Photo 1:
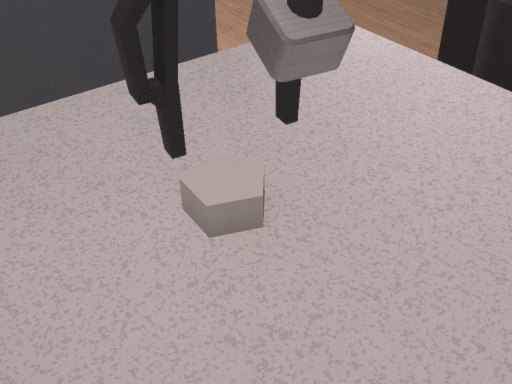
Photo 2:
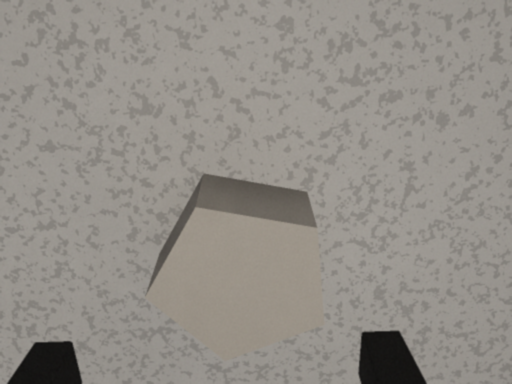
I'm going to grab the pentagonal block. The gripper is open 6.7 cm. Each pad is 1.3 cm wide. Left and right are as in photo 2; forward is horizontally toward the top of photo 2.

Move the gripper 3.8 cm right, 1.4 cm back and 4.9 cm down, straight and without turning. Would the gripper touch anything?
Yes.
